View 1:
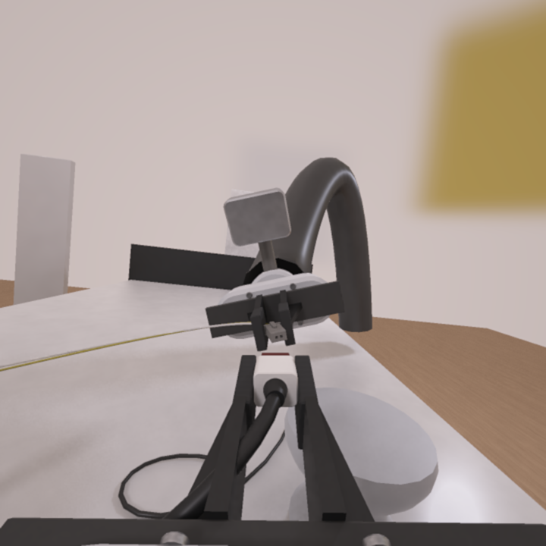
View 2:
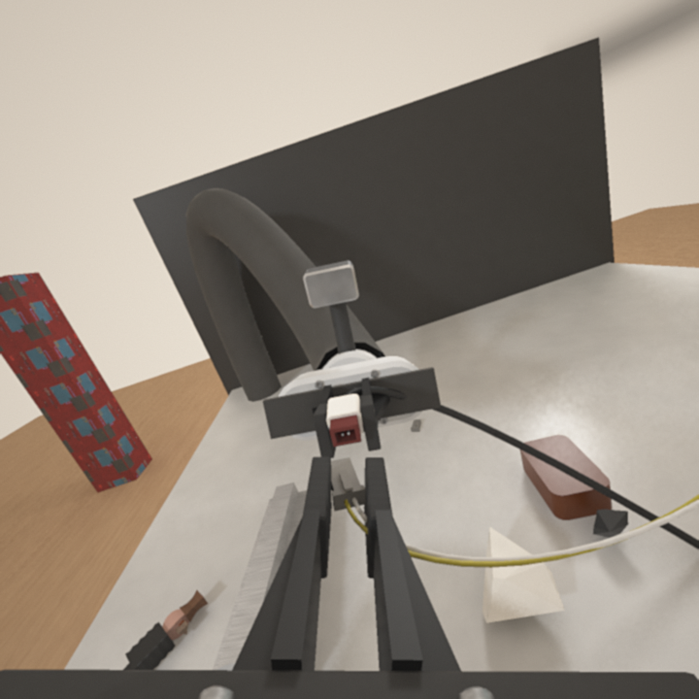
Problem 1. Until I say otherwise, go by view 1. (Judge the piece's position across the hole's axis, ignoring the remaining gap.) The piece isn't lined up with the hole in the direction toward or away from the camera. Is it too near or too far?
Too near
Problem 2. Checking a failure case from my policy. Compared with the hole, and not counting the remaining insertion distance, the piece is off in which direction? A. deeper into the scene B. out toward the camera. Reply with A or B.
B
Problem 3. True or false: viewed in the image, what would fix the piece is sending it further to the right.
False
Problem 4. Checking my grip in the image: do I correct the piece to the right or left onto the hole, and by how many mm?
Left, 2 mm
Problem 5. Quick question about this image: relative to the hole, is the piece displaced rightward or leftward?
It's displaced rightward.
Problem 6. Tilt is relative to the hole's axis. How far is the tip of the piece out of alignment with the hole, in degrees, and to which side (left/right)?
12.4 degrees, right
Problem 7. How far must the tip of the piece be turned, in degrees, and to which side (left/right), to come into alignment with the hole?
12.4 degrees, left
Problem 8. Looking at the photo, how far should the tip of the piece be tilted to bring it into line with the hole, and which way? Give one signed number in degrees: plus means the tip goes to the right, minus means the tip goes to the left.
-12.4°
